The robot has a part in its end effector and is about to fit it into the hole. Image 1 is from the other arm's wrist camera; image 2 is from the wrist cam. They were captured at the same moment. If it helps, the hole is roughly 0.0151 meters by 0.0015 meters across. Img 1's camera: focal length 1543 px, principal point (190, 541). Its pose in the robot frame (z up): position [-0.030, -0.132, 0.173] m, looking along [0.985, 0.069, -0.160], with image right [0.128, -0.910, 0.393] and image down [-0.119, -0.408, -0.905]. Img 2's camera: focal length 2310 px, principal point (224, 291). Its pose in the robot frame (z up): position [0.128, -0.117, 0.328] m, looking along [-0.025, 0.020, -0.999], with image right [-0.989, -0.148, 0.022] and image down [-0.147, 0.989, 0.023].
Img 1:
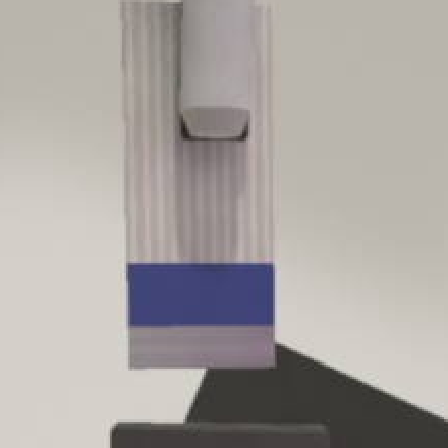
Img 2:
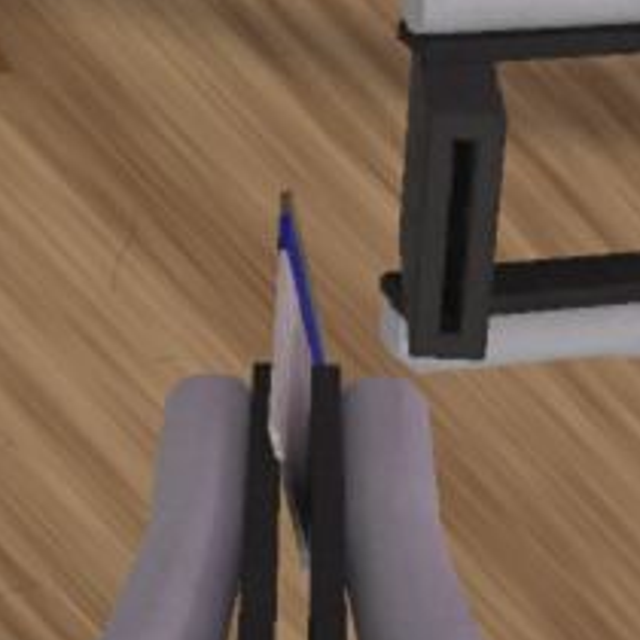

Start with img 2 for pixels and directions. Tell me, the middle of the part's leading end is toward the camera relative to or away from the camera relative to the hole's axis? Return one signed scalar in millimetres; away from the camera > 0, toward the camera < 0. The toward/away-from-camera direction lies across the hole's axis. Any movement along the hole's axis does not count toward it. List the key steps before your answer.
Img 2: leading end at (307, 282), hole at (457, 240)
Img 1: leading end at (202, 368), hole at (220, 424)
Let g be the gap along the axis, d the offset away from img 2's camera, and s the offset to the right in img 2
s ≈ -10.8 mm
In img 2 it looks 1.4 mm out along the axis: 0.38 g + 0.92 d + 0.08 s = 1.4
In img 1 it looks 5.4 mm out along the axis: 1.0 g - 0.01 d - 0.05 s = 5.4
Solving: g = 4.9 mm, d = 0.5 mm
So: 0.5

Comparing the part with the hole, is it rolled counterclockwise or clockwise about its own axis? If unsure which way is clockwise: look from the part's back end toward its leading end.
counterclockwise

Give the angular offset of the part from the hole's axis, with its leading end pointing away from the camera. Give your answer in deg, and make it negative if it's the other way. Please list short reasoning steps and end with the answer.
If it were straight, the part would be seen about 23° from end-on
It's seen about 25° from end-on
Its back end leans 25 - 23 = 2° away from the camera, so its leading end points toward the camera
So: -2

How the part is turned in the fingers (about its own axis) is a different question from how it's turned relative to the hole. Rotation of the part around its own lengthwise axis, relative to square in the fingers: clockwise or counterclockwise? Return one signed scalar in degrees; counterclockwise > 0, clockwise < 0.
13

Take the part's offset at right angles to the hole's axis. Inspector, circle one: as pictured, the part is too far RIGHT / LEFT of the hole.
Left

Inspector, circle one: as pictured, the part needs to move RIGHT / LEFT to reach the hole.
Right

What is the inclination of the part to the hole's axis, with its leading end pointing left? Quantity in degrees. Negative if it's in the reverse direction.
-1
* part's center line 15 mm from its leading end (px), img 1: (200, 209)
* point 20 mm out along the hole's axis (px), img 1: (224, 196)
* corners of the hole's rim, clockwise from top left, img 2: (454, 141), (476, 142), (459, 336), (439, 335)
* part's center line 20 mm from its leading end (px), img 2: (302, 418)
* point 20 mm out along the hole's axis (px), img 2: (474, 358)
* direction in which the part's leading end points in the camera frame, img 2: [0.05, -0.43, 0.90]
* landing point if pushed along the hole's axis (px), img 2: (307, 256)
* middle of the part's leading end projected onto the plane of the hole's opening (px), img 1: (201, 419)

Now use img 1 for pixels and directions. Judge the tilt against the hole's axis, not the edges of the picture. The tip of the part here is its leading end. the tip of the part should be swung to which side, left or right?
left

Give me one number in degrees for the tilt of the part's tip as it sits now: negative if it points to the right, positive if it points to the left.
-2°

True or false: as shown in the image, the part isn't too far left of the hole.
False

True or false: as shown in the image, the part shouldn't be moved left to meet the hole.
True
